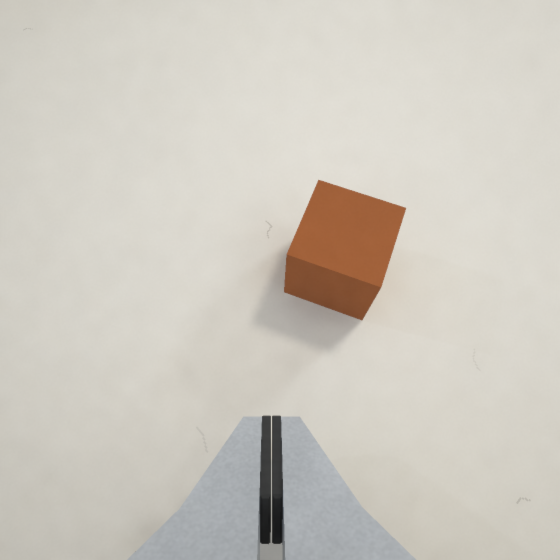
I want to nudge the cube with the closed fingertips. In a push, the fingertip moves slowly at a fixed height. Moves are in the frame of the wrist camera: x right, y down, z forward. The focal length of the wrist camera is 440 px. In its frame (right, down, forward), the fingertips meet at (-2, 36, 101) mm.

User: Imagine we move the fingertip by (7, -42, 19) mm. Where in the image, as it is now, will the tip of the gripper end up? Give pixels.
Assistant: (299, 259)

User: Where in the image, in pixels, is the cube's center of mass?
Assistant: (341, 252)

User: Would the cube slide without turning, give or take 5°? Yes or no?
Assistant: No
